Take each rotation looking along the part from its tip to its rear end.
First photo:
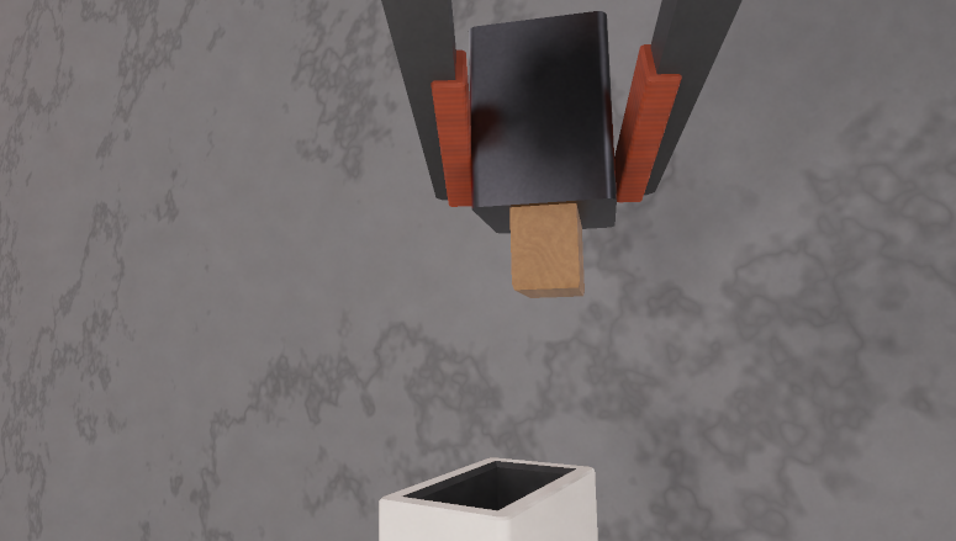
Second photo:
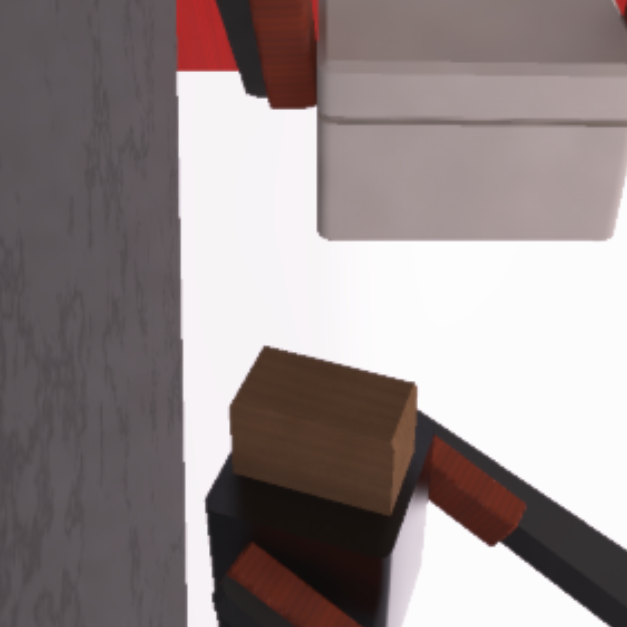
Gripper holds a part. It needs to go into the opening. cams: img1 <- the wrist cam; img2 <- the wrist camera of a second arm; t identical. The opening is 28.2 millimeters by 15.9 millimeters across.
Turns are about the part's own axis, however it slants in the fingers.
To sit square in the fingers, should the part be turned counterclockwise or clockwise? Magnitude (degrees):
10° clockwise
